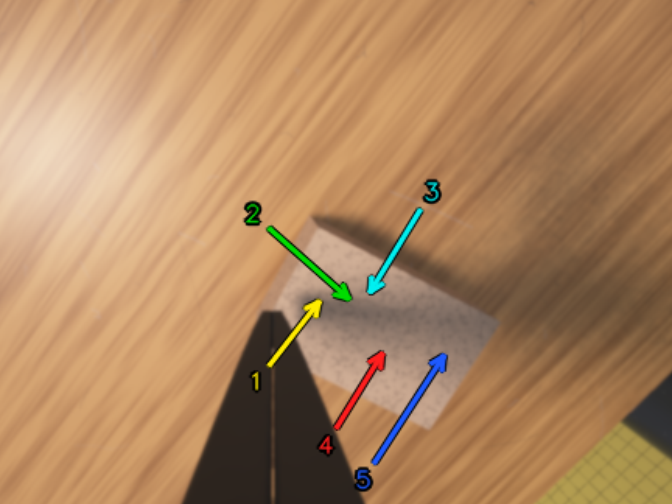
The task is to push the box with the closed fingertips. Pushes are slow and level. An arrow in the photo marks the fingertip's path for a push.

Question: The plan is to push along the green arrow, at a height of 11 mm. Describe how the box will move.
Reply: It slides along with almost no turn.
